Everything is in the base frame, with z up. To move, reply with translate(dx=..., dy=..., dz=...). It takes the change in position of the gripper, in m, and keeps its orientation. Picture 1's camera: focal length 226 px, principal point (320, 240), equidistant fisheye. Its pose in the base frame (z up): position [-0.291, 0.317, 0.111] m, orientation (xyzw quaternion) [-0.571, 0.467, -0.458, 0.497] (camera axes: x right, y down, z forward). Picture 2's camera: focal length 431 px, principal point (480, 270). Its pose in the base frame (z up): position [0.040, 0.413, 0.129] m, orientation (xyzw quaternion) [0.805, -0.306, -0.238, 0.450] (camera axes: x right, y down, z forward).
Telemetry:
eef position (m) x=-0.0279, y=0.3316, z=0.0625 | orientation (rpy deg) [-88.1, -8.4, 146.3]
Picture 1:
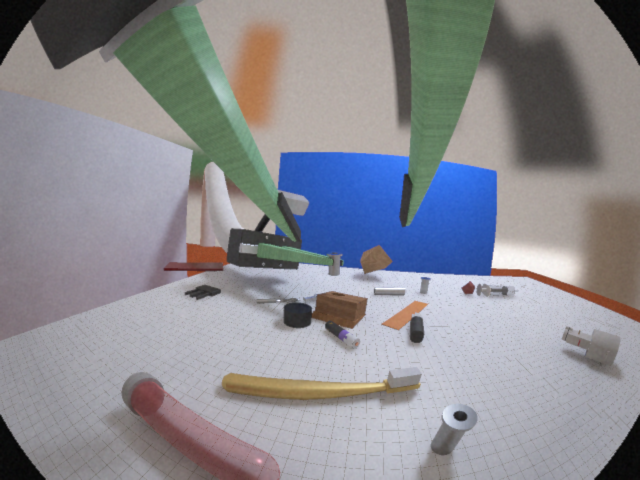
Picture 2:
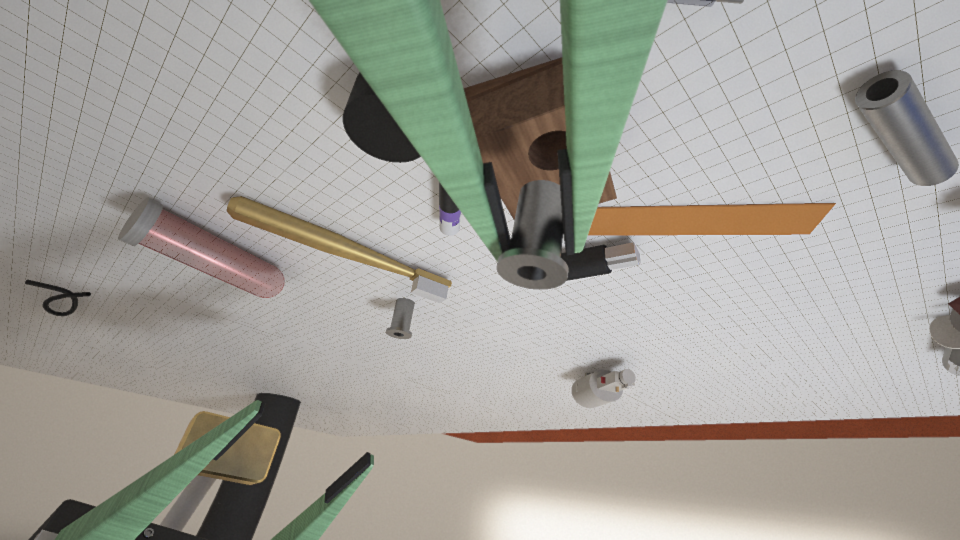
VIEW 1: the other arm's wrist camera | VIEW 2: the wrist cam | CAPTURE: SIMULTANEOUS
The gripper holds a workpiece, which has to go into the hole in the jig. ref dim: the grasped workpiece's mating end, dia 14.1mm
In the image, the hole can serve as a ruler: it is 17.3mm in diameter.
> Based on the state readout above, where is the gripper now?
x=-0.0279, y=0.3316, z=0.0625

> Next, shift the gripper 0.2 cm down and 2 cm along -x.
translate(dx=-0.0200, dy=0.0000, dz=-0.0020)
